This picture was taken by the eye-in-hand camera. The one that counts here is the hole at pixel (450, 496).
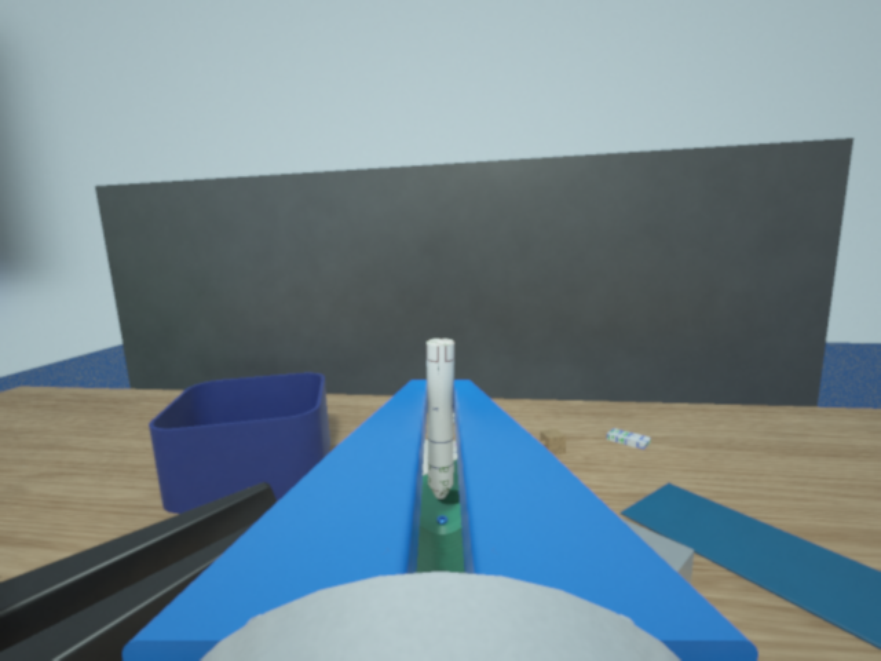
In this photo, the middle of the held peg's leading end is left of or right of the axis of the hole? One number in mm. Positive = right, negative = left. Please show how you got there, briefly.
Tip at (440, 496), hole at (450, 496)
Gap along the axis ≈ 8.7 mm
Pushed straight in, it lands at (441, 516)
Its miss has a component of 10.3 px left
Scale that way ≈ 2.54 px/mm
Offset = 10.3 / 2.54 = 4.1 mm
Answer: -4.1
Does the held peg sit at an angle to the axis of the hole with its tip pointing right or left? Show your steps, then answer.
Tip at (440, 496)
50 mm back along its center line: (440, 368)
If it were straight, that would be at (435, 367)
The difference has a component of 4.8 px right
At about 2.83 px/mm, that's 4.8 / 2.83 = 1.7 mm
Its top leans asin(1.7 / 50) = 2° that way, so its tip points left
Answer: Left
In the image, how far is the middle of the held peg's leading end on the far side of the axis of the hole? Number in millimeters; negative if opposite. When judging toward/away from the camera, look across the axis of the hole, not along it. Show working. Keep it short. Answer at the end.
Tip at (440, 496), hole at (450, 496)
Gap along the axis ≈ 8.7 mm
Pushed straight in, it lands at (441, 516)
Its miss has a component of 19.6 px toward the camera
Scale that way ≈ 1.46 px/mm
Offset = 19.6 / 1.46 = 13.4 mm
Answer: -13.4
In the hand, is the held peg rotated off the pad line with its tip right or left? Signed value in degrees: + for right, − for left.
0
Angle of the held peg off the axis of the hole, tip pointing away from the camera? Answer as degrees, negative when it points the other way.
+1
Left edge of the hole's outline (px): (437, 497)
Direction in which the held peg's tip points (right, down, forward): [0.00, 0.98, 0.21]
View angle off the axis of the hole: 59°
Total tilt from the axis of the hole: 2°
